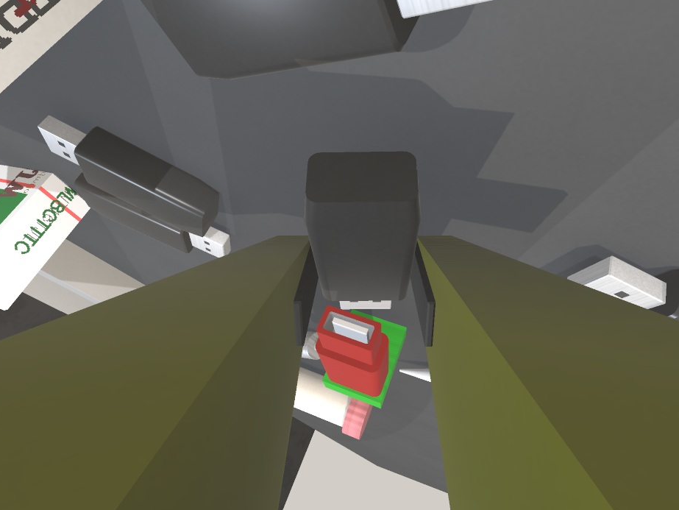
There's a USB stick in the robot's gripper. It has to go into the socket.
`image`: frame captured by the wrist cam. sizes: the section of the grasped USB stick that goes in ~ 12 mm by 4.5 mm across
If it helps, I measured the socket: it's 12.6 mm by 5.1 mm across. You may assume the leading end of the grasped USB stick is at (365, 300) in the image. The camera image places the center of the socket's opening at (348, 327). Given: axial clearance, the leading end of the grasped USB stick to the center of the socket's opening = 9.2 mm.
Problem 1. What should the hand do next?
Roll the USB stick 21° clockwise, as seen from its back end. Move the USB stick 5 mm left and 3 mm toward the camera. Then slide it straight in.
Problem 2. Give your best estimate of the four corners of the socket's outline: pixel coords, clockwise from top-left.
(330, 310), (375, 326), (368, 344), (322, 328)
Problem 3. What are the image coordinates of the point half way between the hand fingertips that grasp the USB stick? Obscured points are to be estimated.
(364, 251)
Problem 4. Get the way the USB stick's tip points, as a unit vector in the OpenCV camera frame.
[0.03, 0.48, 0.88]
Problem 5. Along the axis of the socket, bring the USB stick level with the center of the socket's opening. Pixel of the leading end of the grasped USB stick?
(367, 315)
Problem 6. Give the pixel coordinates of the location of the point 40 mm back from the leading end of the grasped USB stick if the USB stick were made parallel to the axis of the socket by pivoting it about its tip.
(355, 201)
